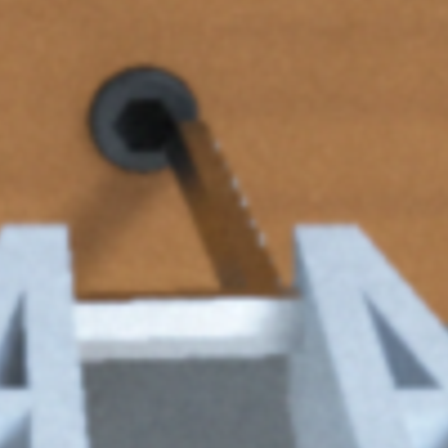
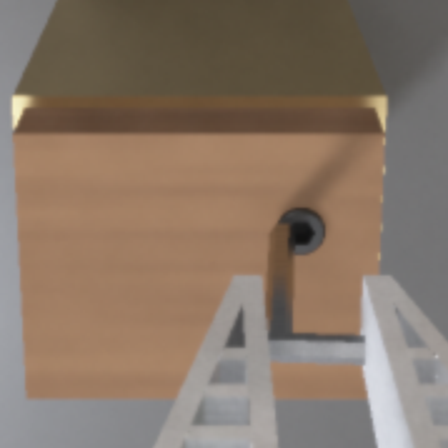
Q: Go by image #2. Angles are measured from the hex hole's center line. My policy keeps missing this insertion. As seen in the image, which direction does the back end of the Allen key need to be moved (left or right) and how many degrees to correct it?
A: Right, 4.4 degrees
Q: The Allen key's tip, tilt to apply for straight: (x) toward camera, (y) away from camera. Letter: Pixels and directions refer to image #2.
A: y
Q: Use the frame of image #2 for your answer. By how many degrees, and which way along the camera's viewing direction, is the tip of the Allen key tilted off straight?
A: 4.1° toward the camera
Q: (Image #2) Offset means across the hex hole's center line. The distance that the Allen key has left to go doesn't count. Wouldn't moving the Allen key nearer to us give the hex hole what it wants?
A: No
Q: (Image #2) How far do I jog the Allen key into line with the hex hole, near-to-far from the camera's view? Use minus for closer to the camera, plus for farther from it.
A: +1 mm
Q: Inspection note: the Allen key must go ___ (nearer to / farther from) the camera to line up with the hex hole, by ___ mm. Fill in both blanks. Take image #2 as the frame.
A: Farther from, 1 mm
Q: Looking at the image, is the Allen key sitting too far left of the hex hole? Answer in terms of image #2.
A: Yes
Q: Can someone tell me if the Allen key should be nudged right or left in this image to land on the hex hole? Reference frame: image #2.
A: It should be nudged right.
